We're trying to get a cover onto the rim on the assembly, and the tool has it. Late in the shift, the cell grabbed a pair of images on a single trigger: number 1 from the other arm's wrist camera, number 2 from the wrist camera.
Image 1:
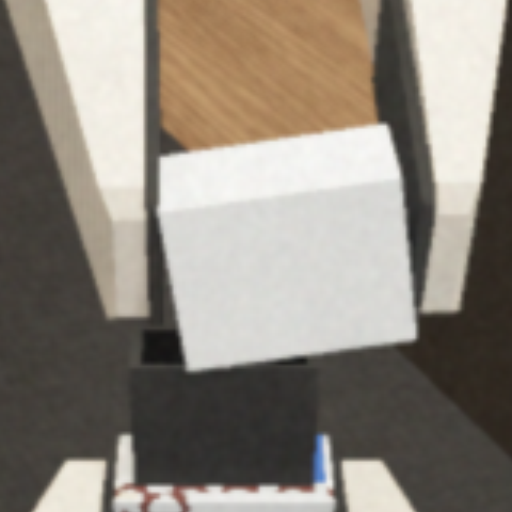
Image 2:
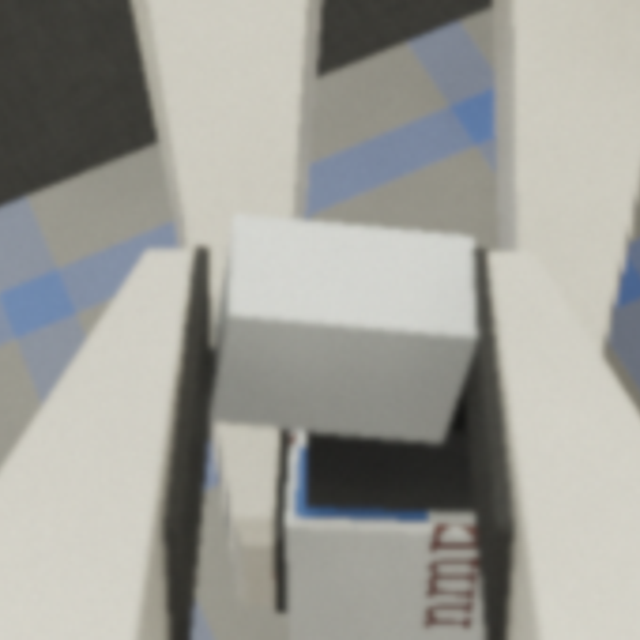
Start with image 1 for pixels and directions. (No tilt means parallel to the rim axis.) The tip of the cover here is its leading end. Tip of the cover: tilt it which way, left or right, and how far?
8° to the left

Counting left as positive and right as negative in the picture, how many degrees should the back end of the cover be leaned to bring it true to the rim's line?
-8°

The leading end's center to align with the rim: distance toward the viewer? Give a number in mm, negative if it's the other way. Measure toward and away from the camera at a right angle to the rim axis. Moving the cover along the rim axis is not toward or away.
0.3

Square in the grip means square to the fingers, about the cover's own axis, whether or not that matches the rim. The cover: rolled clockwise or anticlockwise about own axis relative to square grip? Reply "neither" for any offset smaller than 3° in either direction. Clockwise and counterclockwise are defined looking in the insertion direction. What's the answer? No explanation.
neither

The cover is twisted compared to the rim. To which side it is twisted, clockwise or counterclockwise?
Counterclockwise

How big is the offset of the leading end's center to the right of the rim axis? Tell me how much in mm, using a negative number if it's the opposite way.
6.7

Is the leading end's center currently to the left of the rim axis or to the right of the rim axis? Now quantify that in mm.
Right, 6.7 mm
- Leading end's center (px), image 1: (298, 326)
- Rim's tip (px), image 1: (224, 346)
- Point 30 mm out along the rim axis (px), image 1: (224, 38)
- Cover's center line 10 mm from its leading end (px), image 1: (284, 231)
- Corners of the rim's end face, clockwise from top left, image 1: (132, 326), (315, 326), (319, 367), (128, 367)
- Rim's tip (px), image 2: (401, 400)
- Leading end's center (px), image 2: (326, 385)
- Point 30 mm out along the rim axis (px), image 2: (412, 185)
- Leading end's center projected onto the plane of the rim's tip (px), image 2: (326, 398)
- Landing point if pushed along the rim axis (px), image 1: (297, 346)
